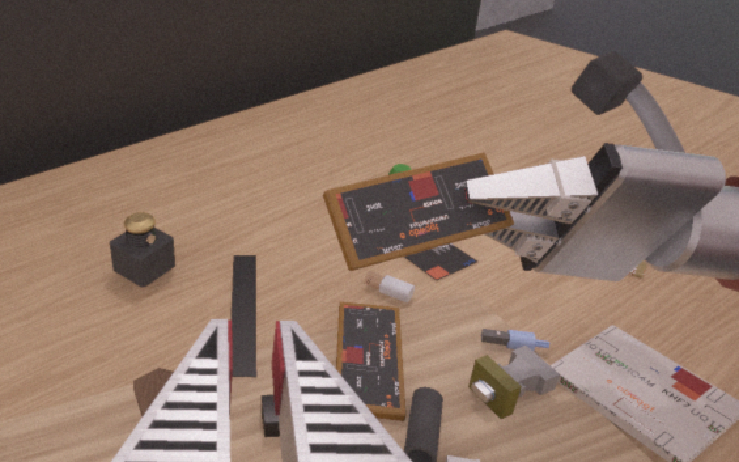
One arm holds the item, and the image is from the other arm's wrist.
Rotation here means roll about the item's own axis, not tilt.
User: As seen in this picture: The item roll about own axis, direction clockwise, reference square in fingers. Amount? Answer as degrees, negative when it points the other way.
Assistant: 20

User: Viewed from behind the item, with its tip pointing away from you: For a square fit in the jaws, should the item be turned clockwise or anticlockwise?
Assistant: Clockwise
